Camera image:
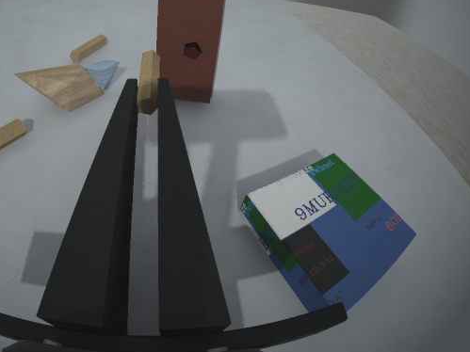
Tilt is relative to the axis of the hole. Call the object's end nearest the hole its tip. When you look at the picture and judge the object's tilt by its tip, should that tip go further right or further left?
The tip should go further right.
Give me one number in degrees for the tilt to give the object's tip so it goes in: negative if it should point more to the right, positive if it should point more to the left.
-12°
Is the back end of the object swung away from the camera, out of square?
Yes
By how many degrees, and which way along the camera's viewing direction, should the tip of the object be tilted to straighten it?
3° away from the camera
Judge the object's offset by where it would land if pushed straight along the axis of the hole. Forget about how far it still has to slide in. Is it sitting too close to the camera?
No
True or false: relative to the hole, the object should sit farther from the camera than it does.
False
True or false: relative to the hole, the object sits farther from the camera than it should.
True
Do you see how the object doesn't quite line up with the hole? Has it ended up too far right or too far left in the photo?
It's ended up too far left.
